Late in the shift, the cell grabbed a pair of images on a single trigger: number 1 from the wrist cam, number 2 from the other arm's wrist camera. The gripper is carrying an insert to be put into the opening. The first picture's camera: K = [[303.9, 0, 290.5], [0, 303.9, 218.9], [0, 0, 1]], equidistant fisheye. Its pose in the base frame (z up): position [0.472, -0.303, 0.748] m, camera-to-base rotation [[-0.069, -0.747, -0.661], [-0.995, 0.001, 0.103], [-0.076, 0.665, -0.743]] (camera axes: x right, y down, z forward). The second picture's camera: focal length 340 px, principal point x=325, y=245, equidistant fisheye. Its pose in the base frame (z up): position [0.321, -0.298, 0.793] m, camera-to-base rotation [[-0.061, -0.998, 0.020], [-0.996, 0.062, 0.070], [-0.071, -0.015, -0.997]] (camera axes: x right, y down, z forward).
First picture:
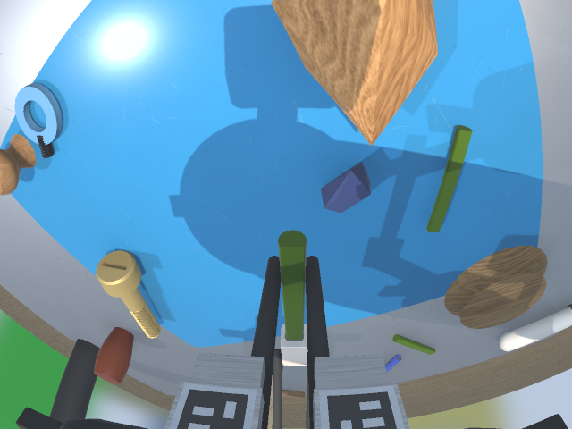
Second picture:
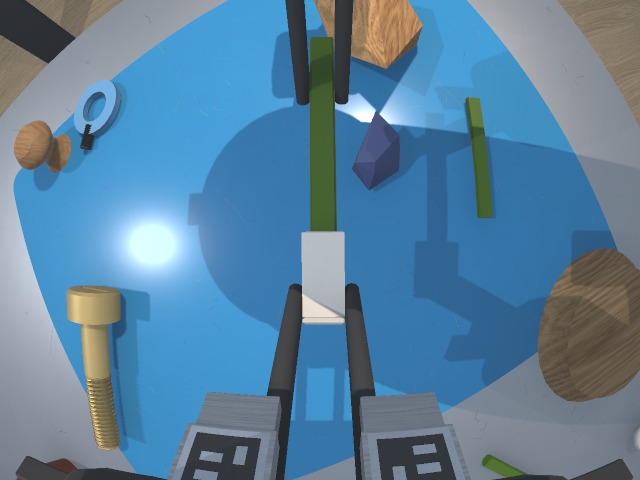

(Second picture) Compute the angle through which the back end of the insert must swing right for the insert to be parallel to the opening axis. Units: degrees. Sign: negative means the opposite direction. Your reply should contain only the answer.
0
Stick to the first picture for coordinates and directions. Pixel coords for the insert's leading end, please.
x=294, y=334
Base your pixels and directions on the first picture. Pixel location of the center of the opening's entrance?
x=294, y=335
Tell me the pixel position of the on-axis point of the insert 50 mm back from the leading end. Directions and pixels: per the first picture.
x=293, y=282
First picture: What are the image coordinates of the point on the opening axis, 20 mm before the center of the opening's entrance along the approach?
x=294, y=317
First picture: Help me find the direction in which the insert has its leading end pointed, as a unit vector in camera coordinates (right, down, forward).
[0.02, 0.71, 0.70]
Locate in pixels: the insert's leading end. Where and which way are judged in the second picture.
x=323, y=231
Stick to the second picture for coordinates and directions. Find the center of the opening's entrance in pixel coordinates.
x=323, y=231
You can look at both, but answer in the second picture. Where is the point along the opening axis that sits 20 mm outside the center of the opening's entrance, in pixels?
x=322, y=174
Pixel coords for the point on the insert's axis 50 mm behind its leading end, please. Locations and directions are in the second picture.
x=322, y=95
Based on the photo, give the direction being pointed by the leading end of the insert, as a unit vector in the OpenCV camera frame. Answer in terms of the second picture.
[0.01, 1.00, 0.03]
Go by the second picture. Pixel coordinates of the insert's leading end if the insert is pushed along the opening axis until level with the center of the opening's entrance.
x=323, y=231
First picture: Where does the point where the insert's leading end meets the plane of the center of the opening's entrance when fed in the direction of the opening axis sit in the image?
x=294, y=334
